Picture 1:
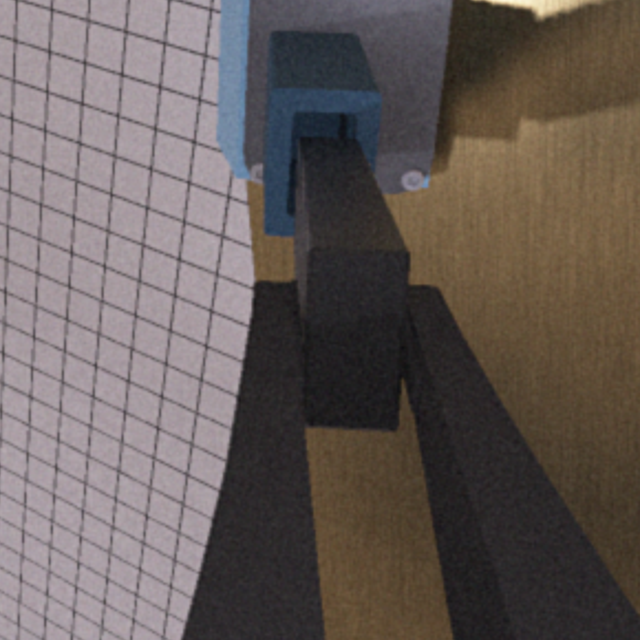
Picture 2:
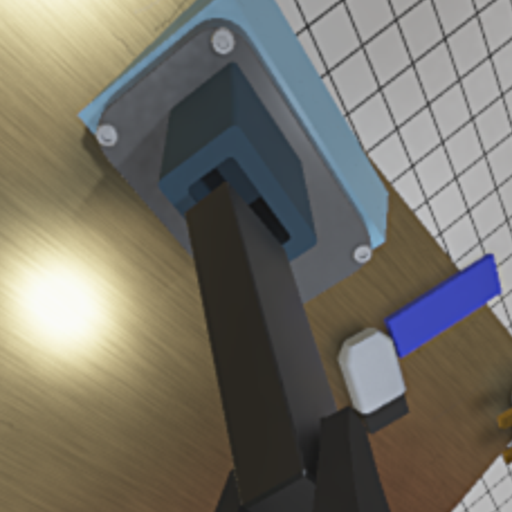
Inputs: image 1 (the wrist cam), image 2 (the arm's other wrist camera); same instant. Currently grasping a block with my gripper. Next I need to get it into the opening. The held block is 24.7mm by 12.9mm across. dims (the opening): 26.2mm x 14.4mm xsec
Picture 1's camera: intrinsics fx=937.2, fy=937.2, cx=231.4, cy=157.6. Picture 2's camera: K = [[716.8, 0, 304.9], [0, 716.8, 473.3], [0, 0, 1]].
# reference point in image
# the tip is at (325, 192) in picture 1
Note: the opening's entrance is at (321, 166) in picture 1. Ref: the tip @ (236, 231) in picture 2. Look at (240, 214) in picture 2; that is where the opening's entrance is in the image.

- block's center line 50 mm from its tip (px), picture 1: (338, 260)
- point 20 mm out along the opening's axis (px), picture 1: (326, 202)
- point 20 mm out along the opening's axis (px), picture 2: (242, 251)
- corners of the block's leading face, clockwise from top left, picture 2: (187, 212), (225, 182), (282, 249), (245, 274)
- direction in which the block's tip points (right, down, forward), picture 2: [-0.21, -0.78, 0.59]
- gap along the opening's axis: 11.5 mm
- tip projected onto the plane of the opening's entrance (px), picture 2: (235, 210)
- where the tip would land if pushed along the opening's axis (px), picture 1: (322, 172)
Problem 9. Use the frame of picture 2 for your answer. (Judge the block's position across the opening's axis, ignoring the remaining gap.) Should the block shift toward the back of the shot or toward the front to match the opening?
Toward the back
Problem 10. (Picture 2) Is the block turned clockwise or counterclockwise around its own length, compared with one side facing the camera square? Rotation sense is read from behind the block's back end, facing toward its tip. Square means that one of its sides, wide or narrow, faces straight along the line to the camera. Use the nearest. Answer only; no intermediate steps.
counterclockwise
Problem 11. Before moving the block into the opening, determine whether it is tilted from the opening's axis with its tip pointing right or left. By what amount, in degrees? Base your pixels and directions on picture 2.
left, 8°
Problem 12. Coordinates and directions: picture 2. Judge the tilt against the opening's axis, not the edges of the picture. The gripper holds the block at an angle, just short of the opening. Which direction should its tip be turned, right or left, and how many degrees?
Right, 8 degrees
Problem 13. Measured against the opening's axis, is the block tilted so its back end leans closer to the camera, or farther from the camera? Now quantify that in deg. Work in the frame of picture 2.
farther, 8°
